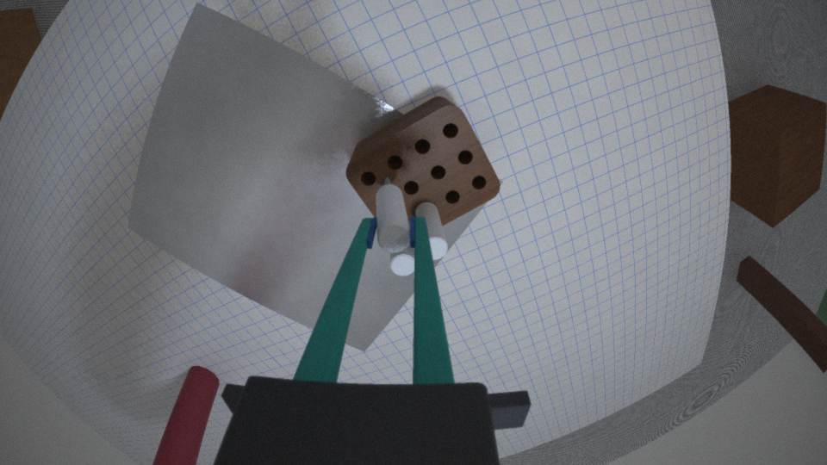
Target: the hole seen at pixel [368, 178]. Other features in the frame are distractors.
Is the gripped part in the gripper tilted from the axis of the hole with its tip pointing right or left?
Left

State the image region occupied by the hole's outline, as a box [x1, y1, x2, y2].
[360, 171, 375, 185]

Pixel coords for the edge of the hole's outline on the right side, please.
[375, 179]

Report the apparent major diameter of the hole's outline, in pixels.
15

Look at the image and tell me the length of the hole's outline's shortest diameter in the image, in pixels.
14

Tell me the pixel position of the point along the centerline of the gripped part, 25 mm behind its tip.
[388, 189]

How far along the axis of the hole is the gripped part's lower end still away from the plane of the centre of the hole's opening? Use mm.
0.2 mm

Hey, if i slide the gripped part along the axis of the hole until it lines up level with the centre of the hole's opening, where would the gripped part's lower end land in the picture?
[387, 178]

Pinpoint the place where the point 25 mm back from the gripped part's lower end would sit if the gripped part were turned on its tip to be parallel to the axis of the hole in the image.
[386, 189]
